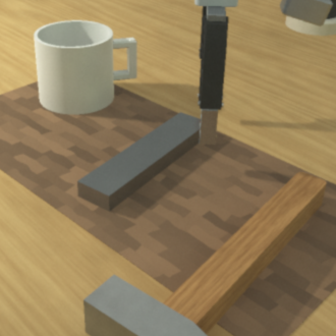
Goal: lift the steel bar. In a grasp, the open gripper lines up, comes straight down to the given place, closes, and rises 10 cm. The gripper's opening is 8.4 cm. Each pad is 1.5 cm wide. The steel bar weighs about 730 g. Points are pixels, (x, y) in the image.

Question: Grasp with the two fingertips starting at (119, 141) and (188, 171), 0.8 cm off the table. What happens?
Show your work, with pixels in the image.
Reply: Way in: clear.
The fingers overlap it by 0.8 cm from their tips.
Width at the pads: 3.6 cm
Once gripped, the pads press on it head-on.
Weight: about 730 g
Center of mass: (148, 156), 0.3 cm horizontally from the middle of where it's gripped
The pads can hold that.
Answer: It's held firmly, and lifts cleanly.
